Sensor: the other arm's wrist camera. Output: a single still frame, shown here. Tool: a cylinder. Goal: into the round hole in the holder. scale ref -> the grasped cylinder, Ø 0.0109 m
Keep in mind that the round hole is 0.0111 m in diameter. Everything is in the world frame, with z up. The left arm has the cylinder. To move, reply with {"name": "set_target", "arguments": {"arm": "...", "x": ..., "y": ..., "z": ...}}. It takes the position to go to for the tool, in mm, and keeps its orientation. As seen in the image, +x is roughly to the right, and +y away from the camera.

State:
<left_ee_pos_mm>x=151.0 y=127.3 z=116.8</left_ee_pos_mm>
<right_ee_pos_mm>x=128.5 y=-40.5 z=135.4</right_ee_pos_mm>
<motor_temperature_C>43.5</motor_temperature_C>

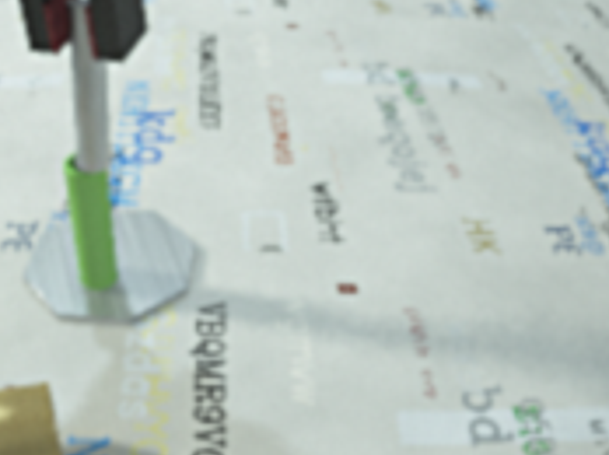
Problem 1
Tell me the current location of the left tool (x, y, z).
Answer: x=151.0 y=127.3 z=116.8
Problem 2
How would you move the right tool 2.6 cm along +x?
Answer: {"name": "set_target", "arguments": {"arm": "right", "x": 154.5, "y": -40.5, "z": 135.4}}
